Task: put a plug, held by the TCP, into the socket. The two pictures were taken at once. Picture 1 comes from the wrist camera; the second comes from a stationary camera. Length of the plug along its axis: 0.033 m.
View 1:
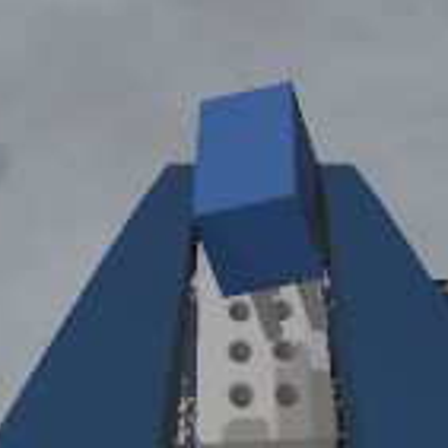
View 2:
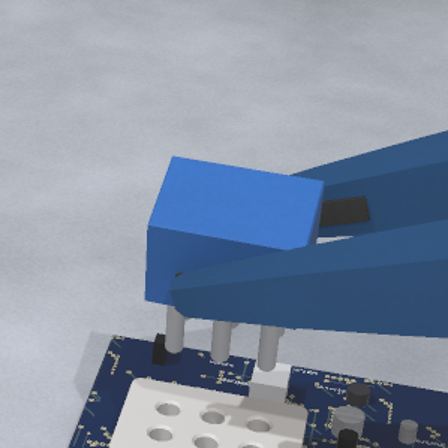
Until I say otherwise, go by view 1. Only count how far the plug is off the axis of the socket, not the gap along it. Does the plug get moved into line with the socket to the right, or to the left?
left

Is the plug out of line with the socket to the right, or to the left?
right

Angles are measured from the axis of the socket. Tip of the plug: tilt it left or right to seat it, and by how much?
Left by 15.5°

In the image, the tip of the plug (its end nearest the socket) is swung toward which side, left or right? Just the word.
right

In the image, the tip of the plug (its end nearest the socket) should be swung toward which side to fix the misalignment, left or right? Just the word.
left

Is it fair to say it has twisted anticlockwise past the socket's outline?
No
